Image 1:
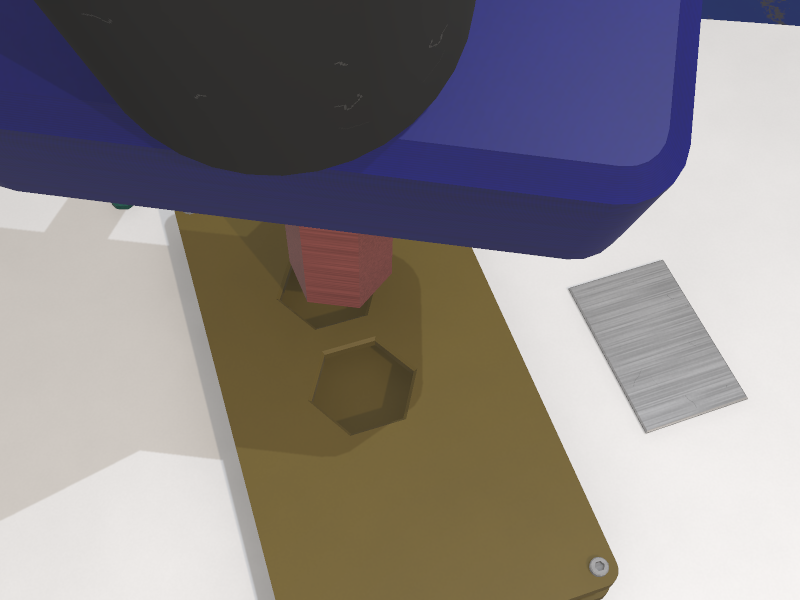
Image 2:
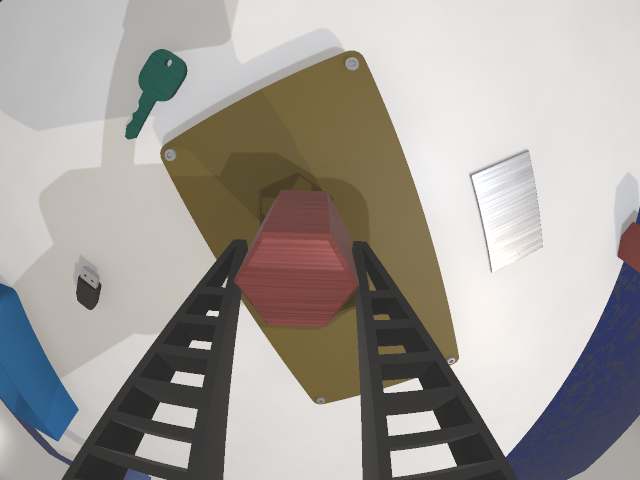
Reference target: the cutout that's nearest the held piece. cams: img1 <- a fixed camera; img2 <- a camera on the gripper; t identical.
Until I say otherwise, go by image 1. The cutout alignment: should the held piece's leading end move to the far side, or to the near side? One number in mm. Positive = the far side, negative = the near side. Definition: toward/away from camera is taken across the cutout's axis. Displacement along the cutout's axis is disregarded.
2.0
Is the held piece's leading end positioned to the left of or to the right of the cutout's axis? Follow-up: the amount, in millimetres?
right, 4.6 mm
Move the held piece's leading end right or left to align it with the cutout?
left
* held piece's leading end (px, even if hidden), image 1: (340, 269)
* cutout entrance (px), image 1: (328, 284)
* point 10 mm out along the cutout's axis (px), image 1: (326, 267)
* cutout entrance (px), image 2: (293, 214)
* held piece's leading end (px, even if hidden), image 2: (303, 226)
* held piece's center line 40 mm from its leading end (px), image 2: (296, 281)
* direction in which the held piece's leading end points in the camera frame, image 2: [0.03, -0.38, 0.92]
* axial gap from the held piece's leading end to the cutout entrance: 11.1 mm
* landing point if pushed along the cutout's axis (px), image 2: (305, 216)
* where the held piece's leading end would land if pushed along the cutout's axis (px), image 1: (342, 288)
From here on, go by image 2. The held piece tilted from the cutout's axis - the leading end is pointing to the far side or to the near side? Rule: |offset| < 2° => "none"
none
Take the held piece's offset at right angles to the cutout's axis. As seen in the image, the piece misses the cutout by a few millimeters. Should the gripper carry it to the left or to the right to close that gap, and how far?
To the left, 5.0 mm
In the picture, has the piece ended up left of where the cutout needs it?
No
